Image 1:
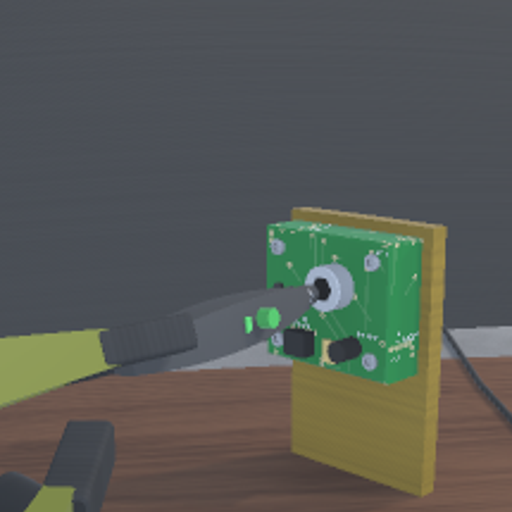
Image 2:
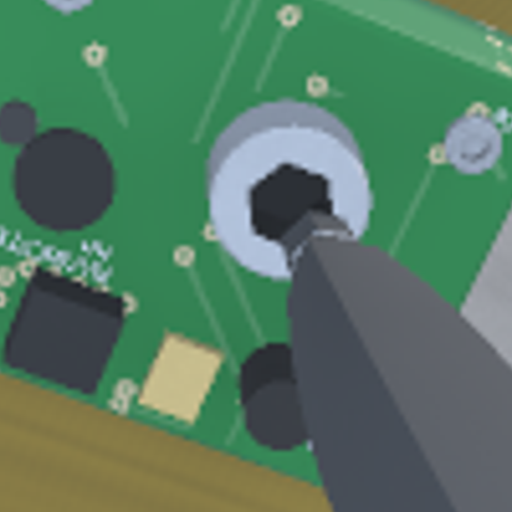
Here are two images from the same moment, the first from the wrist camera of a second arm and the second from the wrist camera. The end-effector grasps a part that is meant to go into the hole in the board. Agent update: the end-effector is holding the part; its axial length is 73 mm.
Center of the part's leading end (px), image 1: (310, 293)
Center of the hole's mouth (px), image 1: (321, 289)
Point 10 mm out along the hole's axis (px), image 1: (295, 295)
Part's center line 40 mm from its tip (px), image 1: (218, 327)
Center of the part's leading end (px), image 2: (315, 242)
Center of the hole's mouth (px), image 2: (290, 206)
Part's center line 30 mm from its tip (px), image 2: (429, 447)
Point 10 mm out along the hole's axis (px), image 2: (301, 257)
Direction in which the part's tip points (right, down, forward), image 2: [-0.24, -0.59, 0.77]
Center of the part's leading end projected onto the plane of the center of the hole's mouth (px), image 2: (308, 212)
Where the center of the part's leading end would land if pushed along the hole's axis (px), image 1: (325, 290)

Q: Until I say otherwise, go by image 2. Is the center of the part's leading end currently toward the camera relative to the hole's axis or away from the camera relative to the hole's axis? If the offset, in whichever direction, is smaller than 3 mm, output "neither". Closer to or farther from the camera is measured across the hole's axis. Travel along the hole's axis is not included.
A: neither

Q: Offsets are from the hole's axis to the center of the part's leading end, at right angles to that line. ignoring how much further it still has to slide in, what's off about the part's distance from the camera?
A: it's too far

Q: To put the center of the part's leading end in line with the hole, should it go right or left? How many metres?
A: Left, 0.0012 m

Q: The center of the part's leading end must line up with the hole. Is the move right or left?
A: Left

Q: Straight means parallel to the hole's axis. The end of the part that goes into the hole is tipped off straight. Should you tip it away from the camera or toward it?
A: away

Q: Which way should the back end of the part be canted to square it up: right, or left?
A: It should be canted left.
